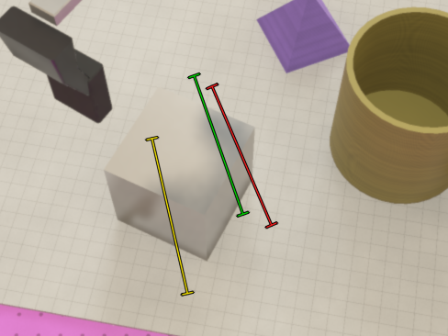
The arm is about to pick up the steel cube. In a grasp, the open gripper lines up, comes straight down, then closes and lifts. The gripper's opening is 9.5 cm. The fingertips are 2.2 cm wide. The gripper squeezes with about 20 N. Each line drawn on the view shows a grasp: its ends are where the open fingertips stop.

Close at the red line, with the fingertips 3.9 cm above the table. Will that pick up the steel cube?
No
